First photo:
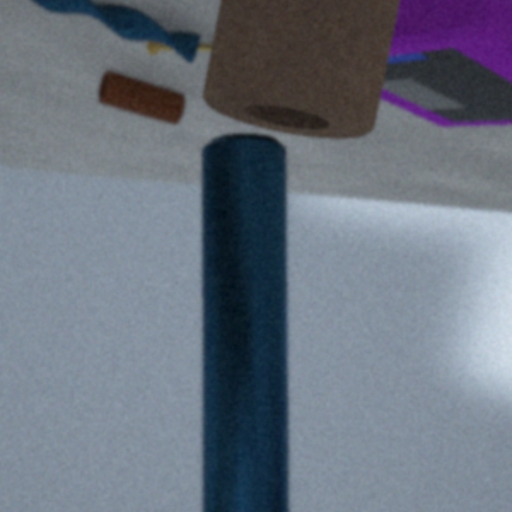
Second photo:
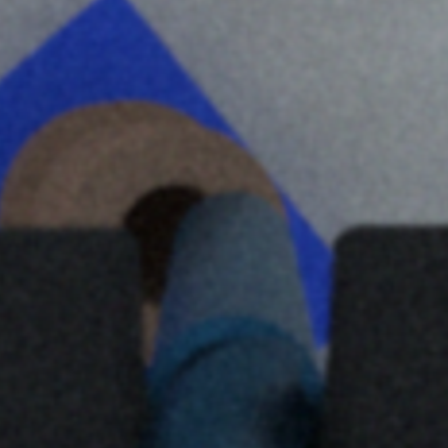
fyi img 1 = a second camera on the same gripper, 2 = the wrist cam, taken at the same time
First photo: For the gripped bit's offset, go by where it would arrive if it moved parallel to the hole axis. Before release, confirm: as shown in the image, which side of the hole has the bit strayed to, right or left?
Left
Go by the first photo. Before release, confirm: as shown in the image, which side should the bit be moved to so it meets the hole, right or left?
Right
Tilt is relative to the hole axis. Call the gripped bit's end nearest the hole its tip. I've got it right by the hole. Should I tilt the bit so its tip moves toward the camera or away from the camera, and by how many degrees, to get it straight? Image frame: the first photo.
Tip toward the camera, 5.5°
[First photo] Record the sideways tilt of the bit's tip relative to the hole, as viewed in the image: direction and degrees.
Left, 11.1°
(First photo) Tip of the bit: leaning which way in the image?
Left
